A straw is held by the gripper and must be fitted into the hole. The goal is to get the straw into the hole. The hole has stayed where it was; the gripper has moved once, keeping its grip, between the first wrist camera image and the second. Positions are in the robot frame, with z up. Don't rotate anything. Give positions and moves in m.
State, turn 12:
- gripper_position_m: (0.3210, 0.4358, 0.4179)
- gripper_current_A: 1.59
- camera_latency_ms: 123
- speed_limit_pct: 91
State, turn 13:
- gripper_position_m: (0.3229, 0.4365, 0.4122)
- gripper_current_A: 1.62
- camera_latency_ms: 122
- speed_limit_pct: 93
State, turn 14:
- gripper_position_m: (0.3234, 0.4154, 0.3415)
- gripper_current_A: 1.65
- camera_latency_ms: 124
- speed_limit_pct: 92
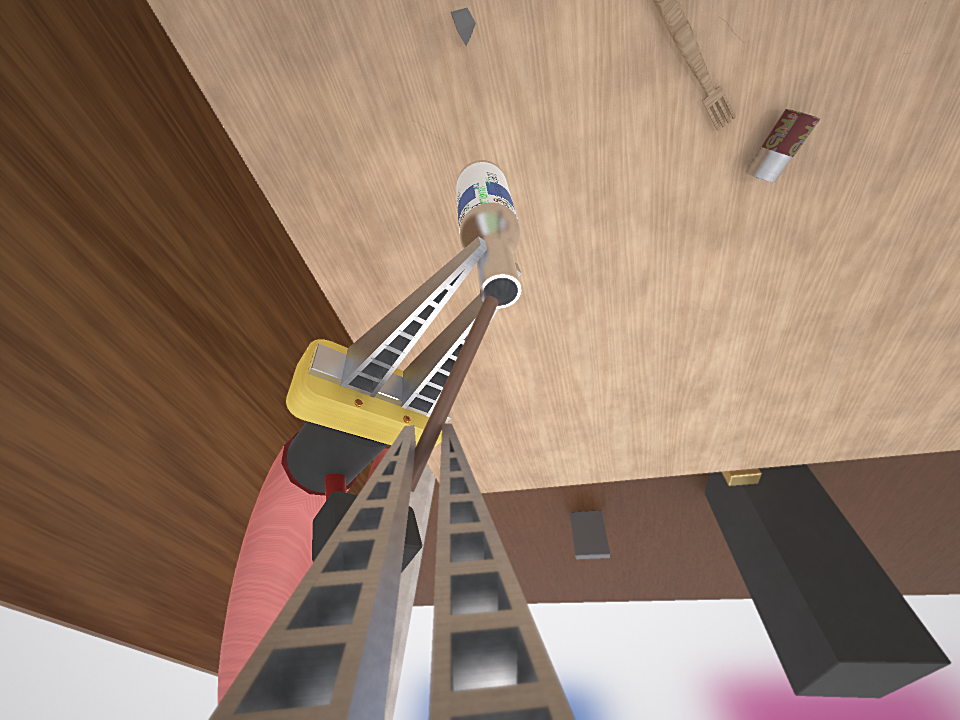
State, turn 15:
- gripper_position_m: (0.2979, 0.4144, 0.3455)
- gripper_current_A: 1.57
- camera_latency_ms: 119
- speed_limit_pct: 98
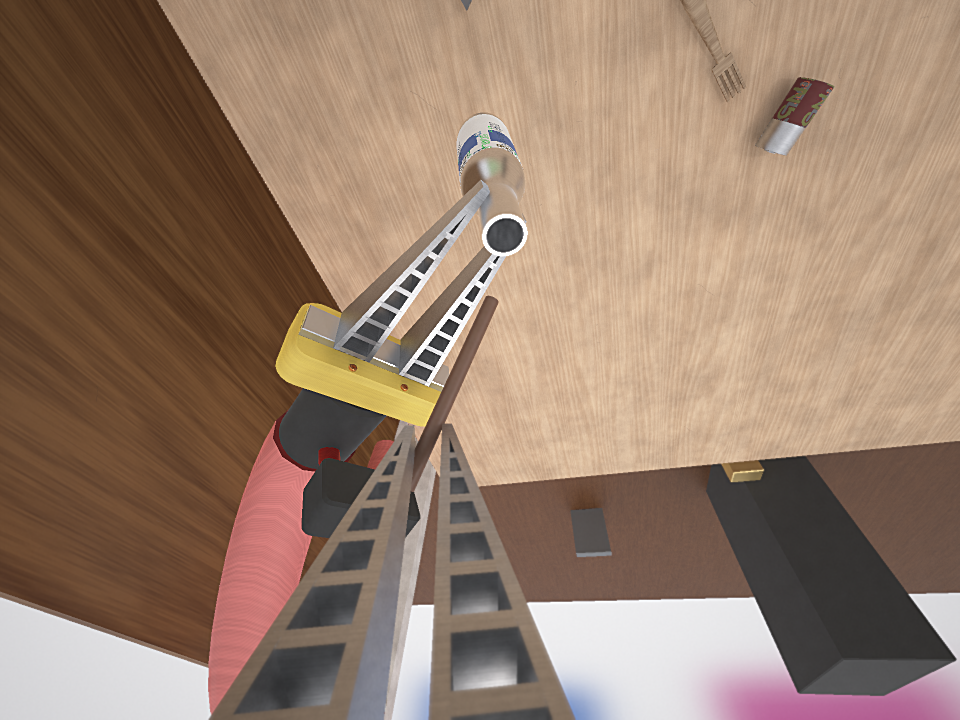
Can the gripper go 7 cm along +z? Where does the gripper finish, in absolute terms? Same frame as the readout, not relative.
(0.2979, 0.4144, 0.4155)
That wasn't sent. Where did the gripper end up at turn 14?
(0.3234, 0.4154, 0.3415)
